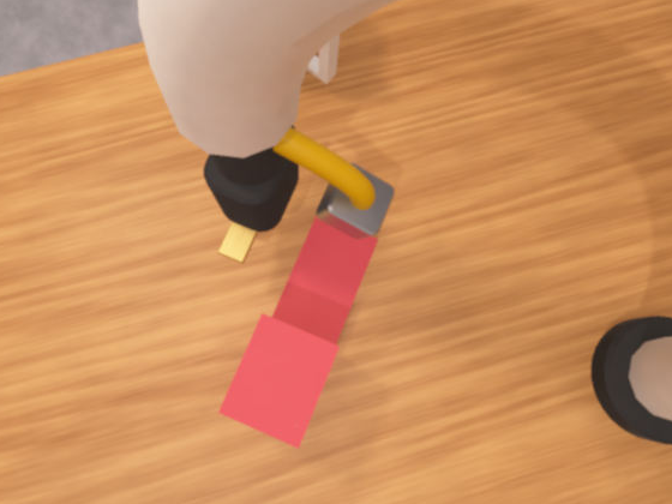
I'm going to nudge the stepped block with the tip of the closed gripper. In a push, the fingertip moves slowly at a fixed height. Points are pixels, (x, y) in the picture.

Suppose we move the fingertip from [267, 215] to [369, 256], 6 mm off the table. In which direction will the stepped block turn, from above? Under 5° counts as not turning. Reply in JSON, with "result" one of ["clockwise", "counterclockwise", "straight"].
{"result": "clockwise"}

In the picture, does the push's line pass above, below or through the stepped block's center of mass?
Above it

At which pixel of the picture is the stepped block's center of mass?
[291, 357]

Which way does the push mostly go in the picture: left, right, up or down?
right
